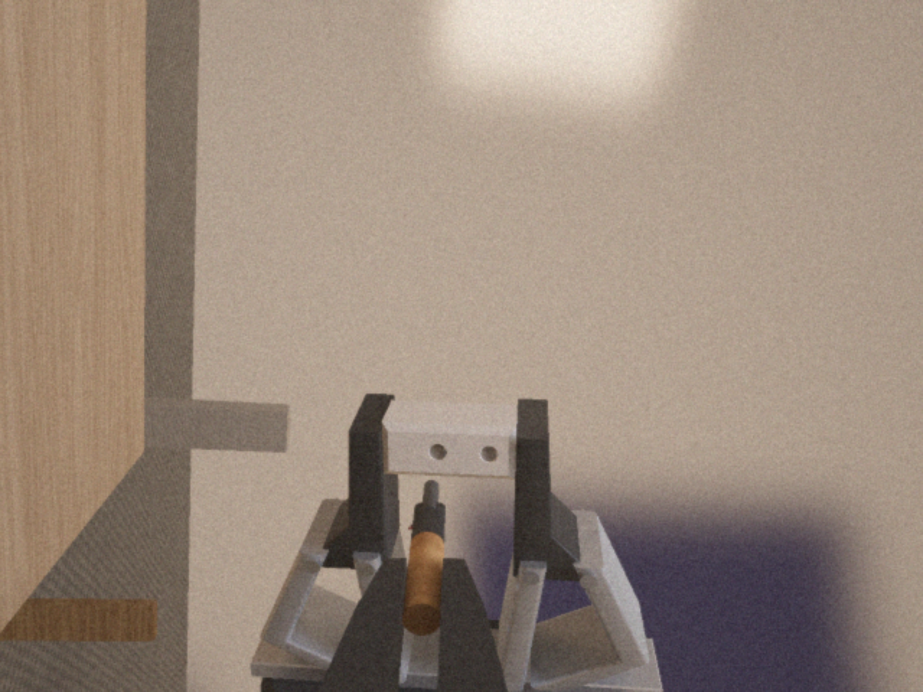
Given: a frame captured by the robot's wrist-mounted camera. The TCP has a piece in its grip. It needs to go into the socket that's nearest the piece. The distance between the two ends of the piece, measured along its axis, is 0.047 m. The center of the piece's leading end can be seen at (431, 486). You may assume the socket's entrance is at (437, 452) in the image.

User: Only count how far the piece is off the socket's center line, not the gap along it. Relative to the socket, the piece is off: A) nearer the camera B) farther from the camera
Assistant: B
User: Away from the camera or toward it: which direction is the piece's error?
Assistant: Away from the camera.
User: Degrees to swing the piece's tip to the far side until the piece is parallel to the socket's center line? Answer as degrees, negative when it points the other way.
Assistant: +1
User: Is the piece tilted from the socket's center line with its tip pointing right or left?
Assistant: left
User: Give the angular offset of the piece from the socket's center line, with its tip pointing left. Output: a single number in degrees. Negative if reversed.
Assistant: +5
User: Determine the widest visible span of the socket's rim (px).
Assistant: 17 px
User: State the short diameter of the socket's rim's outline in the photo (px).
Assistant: 15 px
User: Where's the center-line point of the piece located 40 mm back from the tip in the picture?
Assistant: (423, 594)
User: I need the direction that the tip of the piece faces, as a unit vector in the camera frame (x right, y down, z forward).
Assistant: [0.00, -0.34, 0.94]
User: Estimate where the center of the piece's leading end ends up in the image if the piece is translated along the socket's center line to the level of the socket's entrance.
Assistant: (436, 467)
